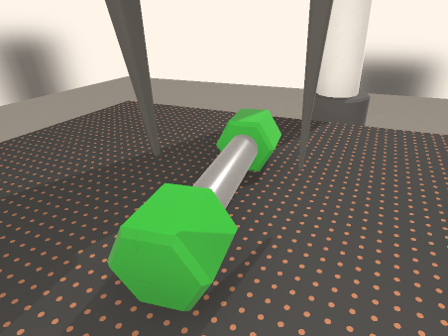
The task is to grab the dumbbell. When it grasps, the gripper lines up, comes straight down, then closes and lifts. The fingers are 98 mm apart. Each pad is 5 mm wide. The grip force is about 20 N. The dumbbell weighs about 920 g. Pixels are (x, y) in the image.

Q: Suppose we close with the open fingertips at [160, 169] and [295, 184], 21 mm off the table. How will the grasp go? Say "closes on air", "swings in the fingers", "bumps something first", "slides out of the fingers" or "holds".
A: holds
